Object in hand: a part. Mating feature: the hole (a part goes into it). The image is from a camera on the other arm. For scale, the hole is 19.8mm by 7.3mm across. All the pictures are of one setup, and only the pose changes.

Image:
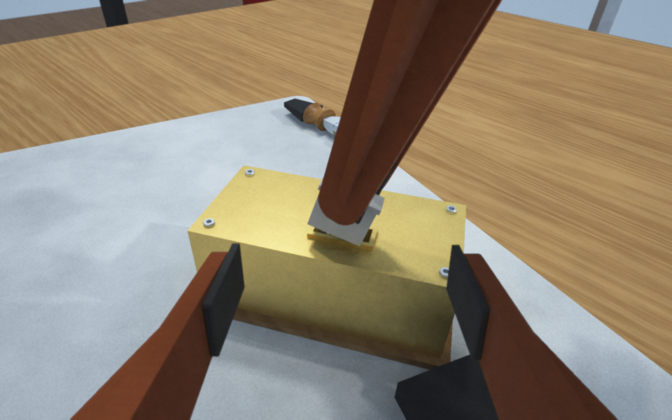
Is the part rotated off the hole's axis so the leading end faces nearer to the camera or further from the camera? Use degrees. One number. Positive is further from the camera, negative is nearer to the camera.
4
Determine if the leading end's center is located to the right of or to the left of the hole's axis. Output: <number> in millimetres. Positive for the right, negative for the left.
-2.6
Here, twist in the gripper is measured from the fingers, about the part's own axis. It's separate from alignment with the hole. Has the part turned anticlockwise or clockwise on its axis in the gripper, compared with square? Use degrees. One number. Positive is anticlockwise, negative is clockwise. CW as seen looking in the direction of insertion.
13
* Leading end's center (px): [335, 229]
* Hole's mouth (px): [343, 230]
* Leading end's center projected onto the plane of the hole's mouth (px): [335, 235]

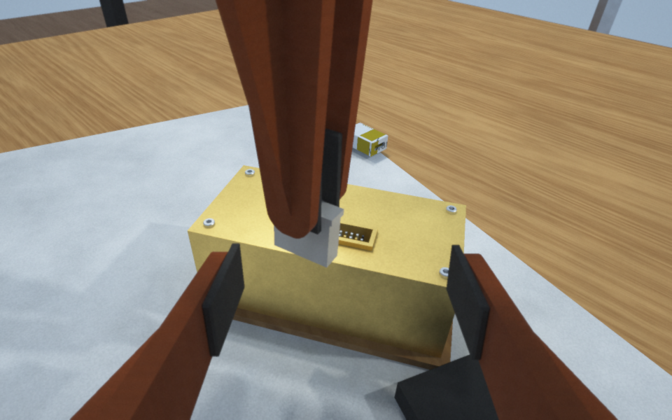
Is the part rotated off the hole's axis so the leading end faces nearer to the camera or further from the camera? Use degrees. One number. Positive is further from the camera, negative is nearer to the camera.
-4
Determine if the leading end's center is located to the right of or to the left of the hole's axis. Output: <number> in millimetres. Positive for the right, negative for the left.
-12.1
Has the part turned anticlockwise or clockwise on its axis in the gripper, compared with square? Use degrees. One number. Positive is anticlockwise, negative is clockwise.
0
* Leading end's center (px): [305, 251]
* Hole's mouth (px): [343, 230]
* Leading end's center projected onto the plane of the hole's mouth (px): [305, 262]

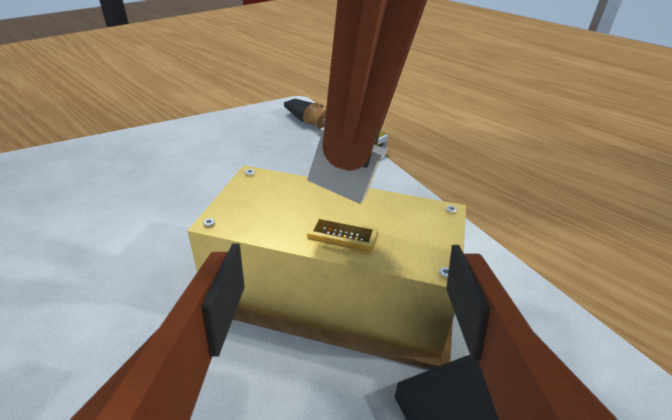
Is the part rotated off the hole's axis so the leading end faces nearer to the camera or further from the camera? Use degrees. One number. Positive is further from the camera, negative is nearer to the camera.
-10
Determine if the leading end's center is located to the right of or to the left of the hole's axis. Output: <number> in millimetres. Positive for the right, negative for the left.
-3.0
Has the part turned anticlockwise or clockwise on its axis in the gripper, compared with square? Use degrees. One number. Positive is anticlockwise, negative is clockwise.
-7
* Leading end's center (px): [336, 189]
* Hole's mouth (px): [343, 230]
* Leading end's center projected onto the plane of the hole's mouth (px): [334, 229]

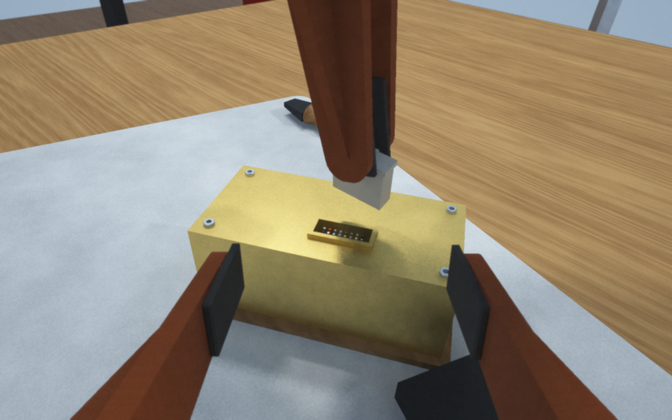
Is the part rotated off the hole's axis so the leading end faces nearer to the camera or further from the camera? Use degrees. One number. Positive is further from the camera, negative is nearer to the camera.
10
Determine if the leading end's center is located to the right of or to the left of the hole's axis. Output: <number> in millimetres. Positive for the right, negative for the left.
5.2
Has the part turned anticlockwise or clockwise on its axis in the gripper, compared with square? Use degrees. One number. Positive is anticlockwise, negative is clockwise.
-9
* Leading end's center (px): [360, 193]
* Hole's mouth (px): [343, 230]
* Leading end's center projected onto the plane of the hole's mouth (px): [358, 219]
